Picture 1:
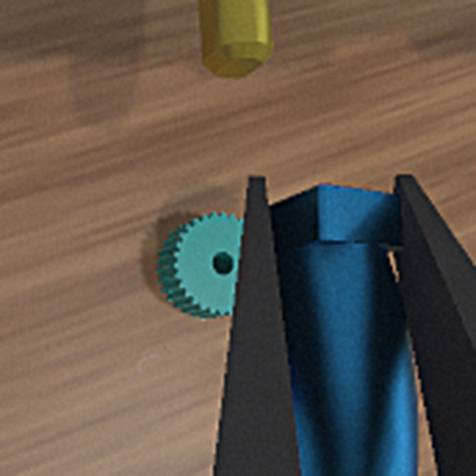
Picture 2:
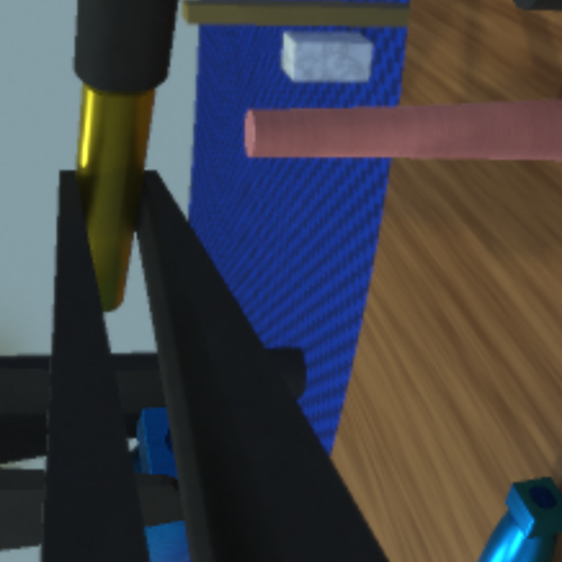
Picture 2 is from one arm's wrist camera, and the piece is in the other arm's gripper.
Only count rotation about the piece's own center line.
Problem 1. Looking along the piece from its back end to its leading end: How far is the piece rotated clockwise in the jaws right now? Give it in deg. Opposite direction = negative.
27
